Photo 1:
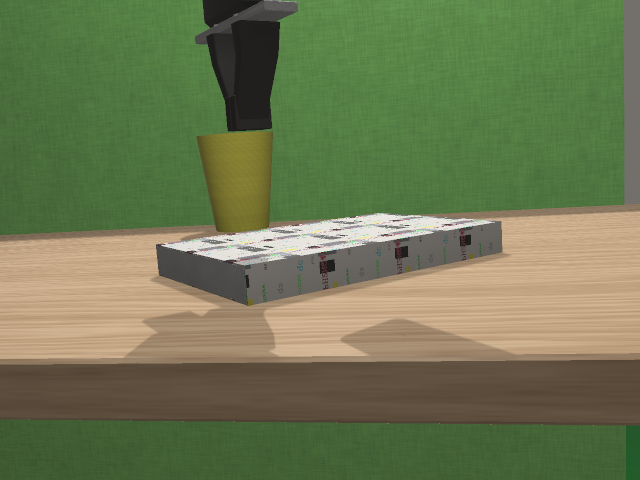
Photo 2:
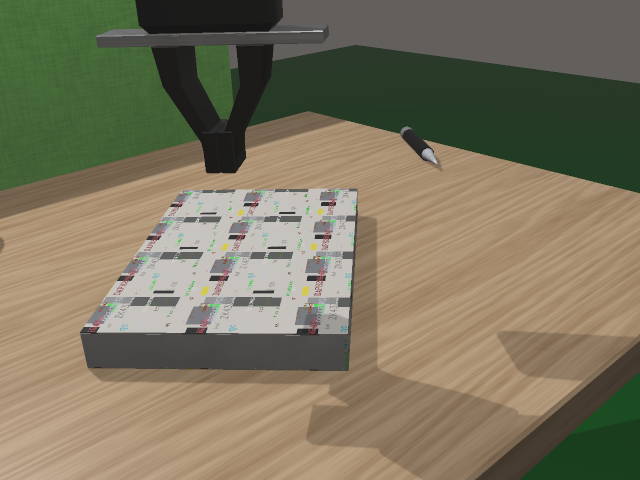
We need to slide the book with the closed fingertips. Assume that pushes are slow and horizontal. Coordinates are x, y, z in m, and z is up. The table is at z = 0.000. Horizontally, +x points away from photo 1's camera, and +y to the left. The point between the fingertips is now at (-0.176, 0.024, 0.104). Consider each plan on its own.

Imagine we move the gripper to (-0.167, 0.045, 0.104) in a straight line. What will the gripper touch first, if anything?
Nothing

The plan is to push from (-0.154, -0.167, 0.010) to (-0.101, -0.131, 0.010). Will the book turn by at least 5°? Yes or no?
Yes

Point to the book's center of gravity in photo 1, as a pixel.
(329, 248)

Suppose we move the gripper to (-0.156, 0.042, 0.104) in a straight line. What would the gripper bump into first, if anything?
Nothing

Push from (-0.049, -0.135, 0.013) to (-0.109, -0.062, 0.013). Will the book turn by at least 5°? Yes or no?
No

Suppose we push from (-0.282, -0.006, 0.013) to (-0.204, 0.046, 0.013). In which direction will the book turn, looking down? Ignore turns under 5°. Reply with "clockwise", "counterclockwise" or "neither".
clockwise
